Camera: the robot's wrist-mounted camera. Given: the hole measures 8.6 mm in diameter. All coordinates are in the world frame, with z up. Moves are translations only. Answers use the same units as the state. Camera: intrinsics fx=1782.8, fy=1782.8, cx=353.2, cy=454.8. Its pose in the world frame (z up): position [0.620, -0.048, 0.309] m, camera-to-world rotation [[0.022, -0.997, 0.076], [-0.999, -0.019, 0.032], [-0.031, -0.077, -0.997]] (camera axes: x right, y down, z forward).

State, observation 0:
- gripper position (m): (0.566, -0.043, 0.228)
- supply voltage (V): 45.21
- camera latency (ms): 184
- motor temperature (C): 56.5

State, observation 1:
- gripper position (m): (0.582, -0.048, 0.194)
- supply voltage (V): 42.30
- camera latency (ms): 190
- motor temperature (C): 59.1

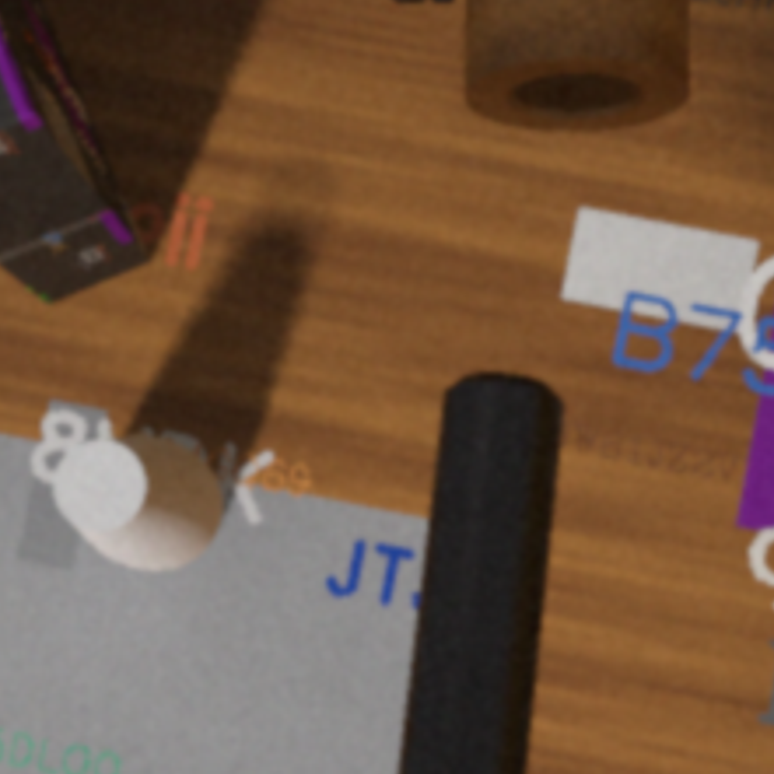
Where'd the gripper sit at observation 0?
(0.566, -0.043, 0.228)
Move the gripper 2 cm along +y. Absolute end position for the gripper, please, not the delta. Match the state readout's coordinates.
(0.582, -0.028, 0.194)
